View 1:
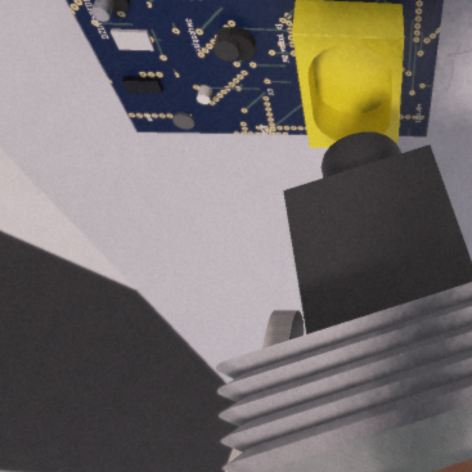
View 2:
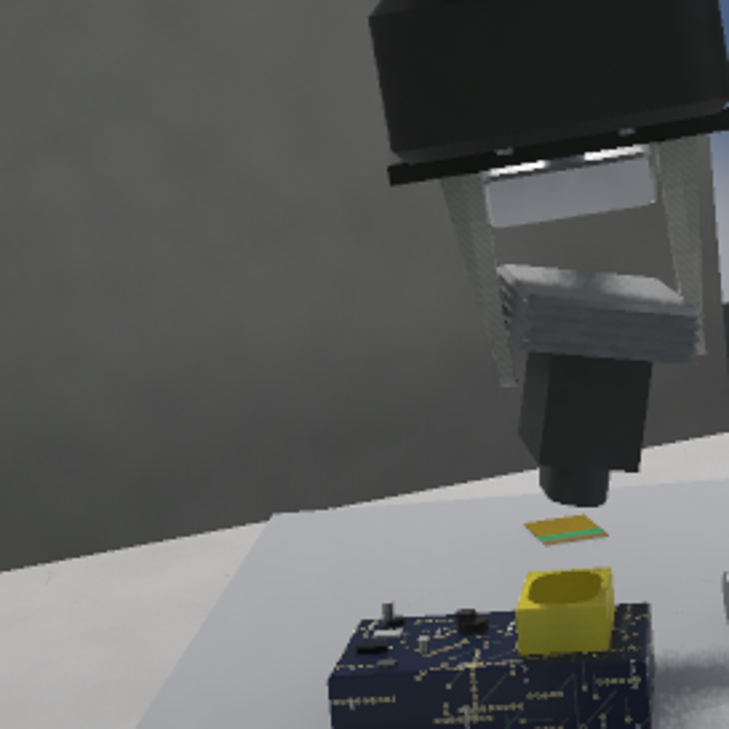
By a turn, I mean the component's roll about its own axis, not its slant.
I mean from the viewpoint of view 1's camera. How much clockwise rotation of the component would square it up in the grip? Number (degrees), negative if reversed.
+9
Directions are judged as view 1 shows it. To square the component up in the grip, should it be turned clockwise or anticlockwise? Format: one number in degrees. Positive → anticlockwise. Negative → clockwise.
-9
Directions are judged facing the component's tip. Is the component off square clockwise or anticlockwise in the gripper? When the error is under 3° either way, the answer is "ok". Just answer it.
clockwise
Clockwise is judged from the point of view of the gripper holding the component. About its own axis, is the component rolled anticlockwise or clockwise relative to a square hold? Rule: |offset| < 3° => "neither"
anticlockwise
